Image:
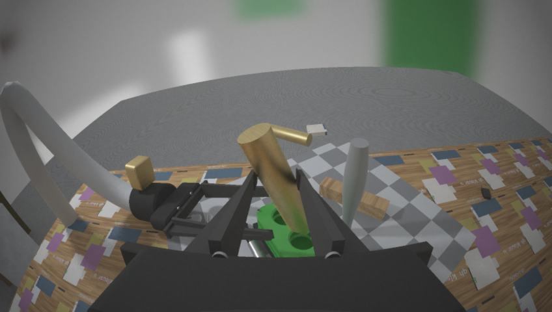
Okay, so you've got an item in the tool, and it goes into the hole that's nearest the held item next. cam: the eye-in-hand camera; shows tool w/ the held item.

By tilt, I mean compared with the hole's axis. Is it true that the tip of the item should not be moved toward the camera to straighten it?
No
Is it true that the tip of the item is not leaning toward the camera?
Yes
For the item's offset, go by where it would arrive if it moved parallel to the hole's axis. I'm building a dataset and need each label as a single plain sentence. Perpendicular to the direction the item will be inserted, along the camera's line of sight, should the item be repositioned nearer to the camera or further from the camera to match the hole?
It should be repositioned further from the camera.
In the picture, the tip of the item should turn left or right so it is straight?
left
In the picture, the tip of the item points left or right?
right
